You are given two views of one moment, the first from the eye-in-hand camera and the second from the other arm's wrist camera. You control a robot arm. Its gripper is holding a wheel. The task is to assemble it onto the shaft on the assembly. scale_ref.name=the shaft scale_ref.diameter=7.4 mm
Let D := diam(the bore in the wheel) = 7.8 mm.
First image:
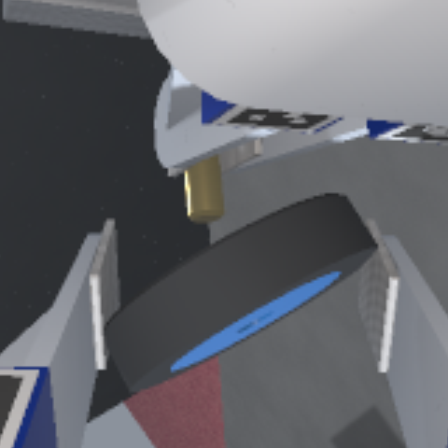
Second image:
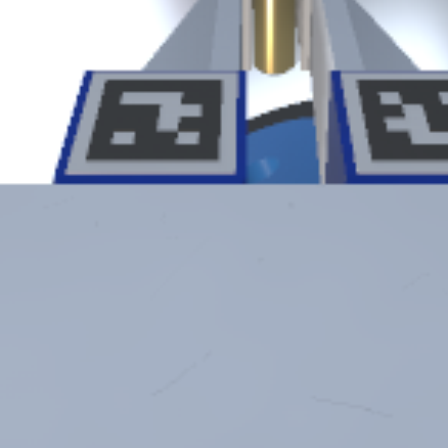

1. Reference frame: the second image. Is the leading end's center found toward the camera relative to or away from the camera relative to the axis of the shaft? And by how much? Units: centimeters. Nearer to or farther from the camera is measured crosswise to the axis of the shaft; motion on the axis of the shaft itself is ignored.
1.2 cm toward
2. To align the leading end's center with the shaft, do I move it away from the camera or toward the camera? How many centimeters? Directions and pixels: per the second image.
1.2 cm away
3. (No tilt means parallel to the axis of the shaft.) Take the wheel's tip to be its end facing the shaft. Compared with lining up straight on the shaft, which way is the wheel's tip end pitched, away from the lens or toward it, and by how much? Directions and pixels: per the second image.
Away from the lens, 10.5°
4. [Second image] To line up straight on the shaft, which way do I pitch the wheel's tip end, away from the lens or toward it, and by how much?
Toward the lens, 10.5°
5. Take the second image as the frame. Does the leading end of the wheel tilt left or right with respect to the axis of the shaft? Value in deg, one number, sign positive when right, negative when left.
-22.2
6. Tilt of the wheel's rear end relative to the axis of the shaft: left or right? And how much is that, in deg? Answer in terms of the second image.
22.2° right
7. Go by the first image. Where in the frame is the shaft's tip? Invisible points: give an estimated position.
(206, 218)
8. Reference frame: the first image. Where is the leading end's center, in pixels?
(224, 268)
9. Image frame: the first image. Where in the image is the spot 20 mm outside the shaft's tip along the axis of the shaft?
(215, 319)
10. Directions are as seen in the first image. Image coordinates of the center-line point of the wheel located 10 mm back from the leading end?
(252, 316)
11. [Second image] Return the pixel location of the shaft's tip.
(274, 66)
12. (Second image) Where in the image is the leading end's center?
(258, 170)
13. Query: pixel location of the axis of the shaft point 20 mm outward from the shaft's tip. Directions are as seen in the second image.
(274, 164)
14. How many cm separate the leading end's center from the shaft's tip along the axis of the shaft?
1.2 cm
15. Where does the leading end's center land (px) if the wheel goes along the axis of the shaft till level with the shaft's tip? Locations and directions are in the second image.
(257, 104)
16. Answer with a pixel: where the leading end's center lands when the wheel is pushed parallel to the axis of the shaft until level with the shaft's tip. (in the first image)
(218, 200)
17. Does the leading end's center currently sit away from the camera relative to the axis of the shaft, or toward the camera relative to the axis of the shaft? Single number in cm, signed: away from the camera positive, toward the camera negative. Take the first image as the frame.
-1.2
